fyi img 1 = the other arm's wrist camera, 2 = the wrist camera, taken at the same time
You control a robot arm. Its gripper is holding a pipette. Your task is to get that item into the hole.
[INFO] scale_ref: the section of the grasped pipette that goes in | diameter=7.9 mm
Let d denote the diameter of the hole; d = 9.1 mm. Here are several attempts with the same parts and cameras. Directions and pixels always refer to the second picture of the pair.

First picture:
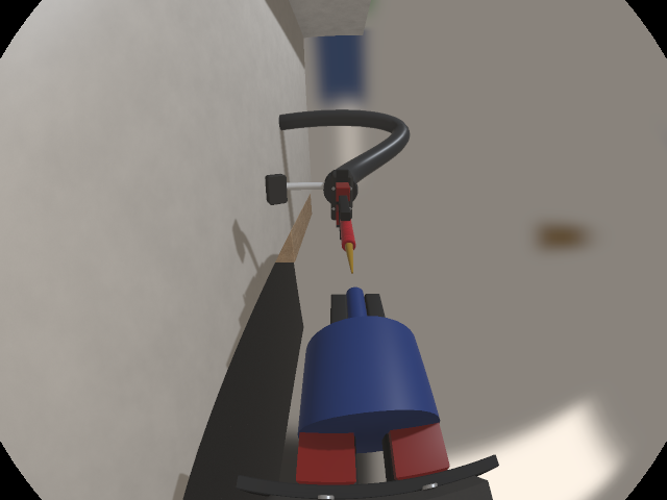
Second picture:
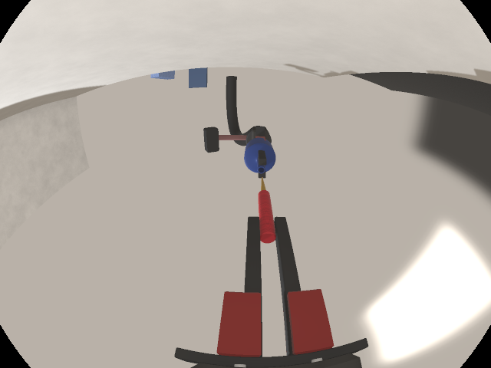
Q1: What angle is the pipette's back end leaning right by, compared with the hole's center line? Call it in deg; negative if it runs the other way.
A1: 0
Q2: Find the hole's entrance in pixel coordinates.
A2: [261, 170]
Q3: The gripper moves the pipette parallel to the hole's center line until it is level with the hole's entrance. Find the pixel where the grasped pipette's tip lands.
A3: [261, 170]
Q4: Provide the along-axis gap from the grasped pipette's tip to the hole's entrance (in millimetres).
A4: 26.3 mm

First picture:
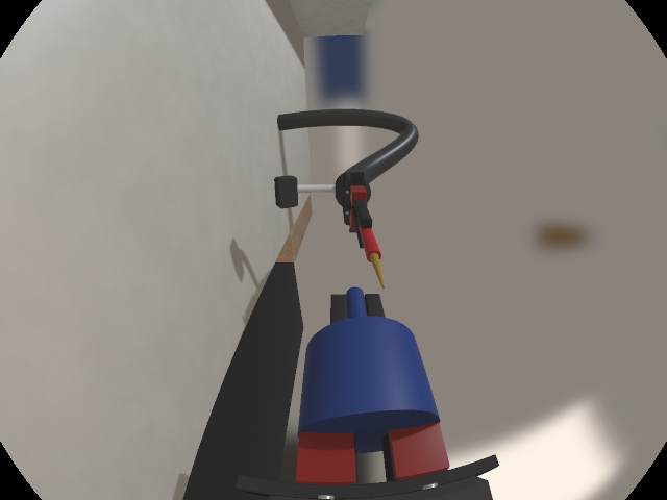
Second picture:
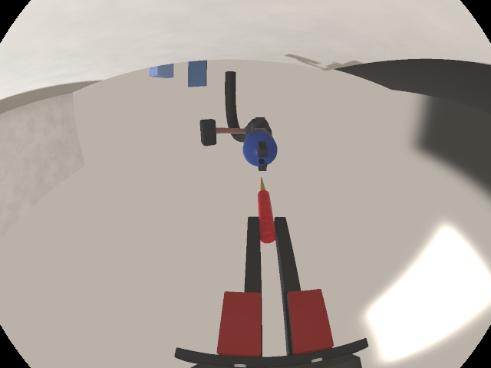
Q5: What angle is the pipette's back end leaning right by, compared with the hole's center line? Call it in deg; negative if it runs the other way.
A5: 0
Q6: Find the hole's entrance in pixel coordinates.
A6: [261, 161]
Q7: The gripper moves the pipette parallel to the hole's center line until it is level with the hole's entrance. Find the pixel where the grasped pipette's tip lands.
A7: [261, 175]
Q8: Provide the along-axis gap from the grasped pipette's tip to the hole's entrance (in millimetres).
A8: 6.3 mm
